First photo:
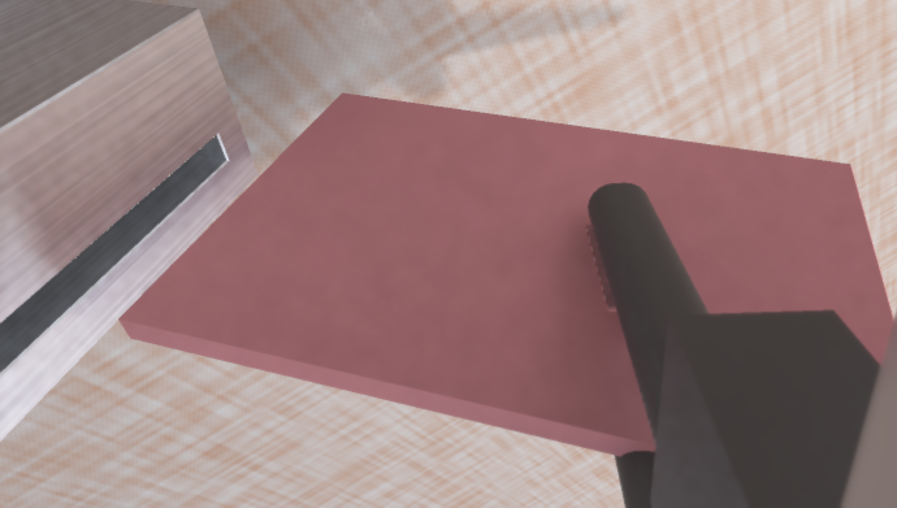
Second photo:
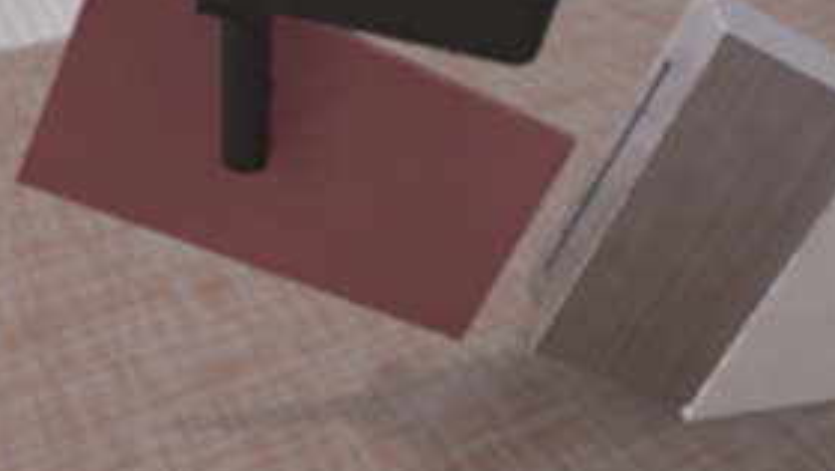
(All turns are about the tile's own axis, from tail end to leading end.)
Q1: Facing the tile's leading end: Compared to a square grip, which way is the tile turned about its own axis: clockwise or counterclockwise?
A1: clockwise
